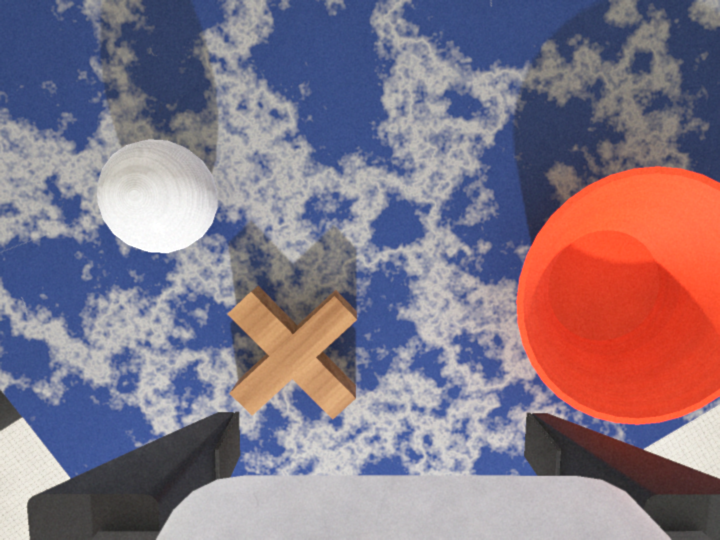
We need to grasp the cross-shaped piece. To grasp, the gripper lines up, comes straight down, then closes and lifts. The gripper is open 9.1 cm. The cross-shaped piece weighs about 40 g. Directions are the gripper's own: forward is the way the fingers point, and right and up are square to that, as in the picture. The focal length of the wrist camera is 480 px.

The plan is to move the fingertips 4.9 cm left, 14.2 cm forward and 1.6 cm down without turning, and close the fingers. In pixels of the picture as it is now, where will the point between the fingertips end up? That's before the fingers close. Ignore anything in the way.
[288, 349]

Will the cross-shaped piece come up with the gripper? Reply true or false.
true
